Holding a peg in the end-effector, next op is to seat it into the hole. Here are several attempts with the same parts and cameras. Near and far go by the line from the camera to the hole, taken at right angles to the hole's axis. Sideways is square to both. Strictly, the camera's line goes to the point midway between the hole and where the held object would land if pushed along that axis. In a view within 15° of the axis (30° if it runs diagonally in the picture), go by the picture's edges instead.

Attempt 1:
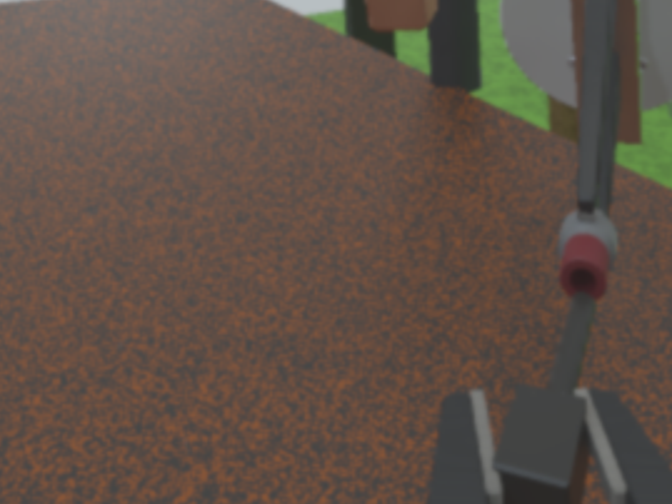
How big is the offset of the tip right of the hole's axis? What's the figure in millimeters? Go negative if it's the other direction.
1

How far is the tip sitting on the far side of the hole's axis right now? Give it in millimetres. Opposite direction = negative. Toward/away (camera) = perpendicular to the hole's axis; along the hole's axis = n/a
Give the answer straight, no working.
4

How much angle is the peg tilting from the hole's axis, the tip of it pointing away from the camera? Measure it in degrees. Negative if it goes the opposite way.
-4

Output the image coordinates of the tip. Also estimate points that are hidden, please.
(583, 303)

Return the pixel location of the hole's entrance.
(582, 280)

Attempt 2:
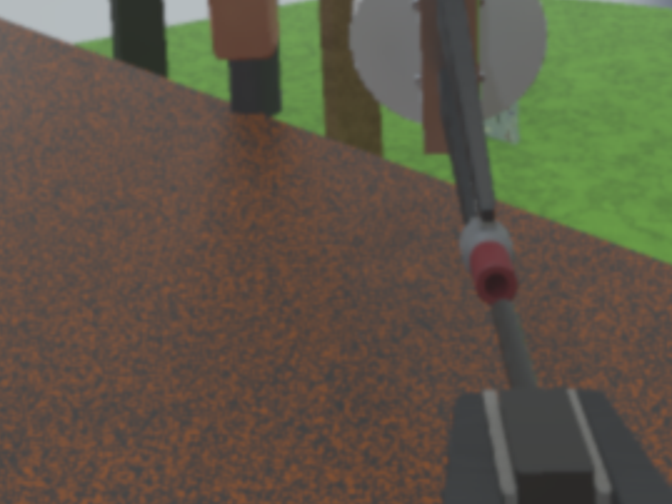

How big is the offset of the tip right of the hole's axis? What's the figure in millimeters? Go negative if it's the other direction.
0

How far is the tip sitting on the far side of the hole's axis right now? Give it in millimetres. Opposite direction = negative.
0

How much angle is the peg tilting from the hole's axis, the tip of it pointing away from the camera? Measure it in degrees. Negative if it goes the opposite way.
0

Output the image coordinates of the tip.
(503, 311)

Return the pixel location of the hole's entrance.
(496, 285)

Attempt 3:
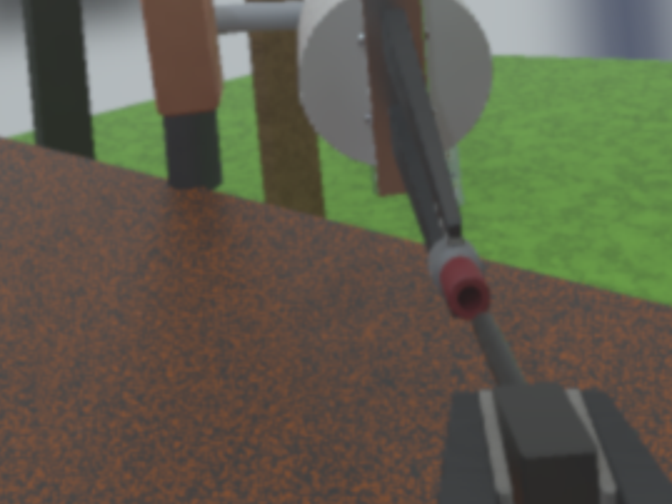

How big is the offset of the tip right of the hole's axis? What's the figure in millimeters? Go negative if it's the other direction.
0

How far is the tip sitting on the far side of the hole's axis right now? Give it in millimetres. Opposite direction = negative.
2

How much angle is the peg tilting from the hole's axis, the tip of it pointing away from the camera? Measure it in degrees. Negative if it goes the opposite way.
0

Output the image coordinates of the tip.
(484, 325)

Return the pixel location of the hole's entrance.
(469, 298)

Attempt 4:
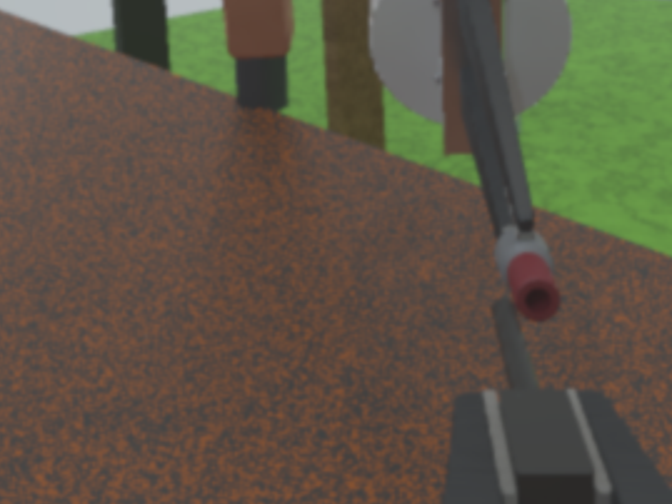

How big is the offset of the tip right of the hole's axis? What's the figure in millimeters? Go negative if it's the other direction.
-8

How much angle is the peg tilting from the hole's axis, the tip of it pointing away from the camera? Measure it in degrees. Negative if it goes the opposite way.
0

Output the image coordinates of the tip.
(503, 309)

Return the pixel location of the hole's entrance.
(538, 300)
